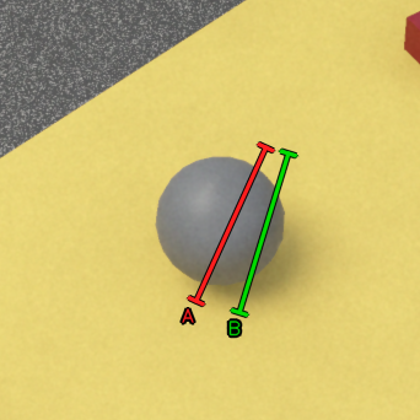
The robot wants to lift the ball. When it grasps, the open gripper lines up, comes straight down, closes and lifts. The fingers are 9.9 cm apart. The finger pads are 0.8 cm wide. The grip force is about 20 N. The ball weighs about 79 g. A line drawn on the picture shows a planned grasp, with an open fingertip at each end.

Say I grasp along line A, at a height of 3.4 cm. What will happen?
It's held firmly, and lifts cleanly.
